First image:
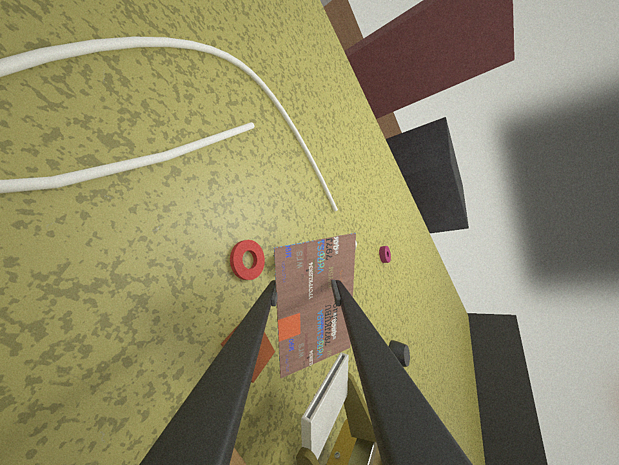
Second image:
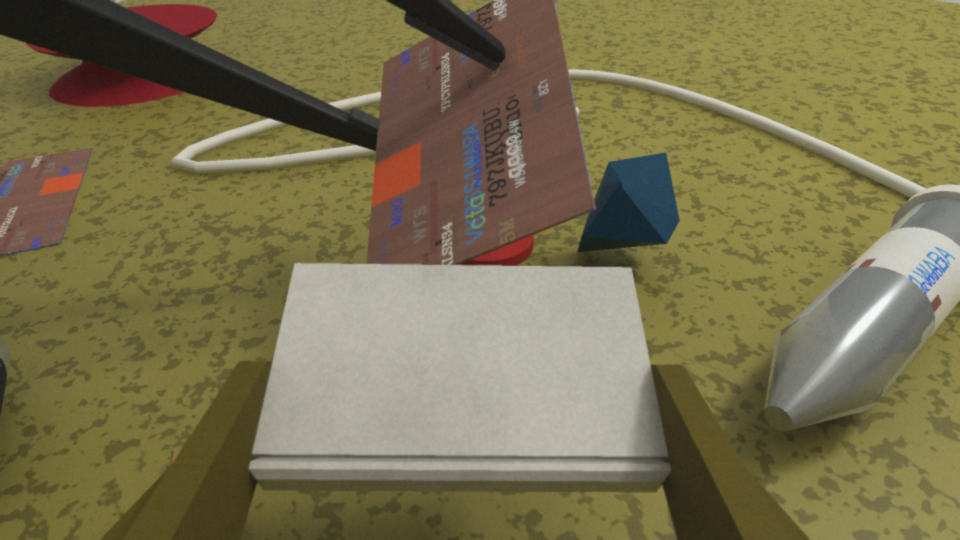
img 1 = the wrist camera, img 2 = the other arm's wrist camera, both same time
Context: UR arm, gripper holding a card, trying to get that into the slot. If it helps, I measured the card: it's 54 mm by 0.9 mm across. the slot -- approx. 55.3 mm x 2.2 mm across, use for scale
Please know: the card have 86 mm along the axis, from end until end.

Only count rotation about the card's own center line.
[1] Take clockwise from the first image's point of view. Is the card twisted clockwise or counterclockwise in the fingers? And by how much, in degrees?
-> Counterclockwise, 28°

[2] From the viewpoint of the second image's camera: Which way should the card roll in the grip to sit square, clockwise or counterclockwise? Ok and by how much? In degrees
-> Counterclockwise, 28°
